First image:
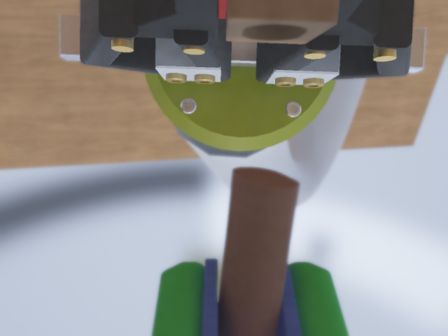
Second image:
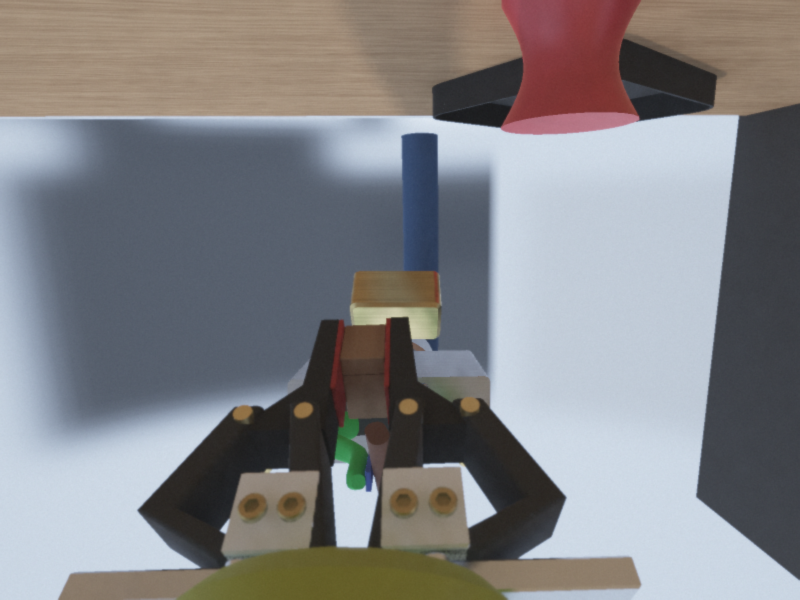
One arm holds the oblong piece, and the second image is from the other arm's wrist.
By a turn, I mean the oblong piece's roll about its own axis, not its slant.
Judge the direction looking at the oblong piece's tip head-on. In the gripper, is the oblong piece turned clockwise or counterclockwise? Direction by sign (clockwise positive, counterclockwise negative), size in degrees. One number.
-22
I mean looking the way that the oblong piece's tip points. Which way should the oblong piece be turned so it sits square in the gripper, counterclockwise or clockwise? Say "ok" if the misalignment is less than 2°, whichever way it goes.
counterclockwise
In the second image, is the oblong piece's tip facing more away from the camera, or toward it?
toward
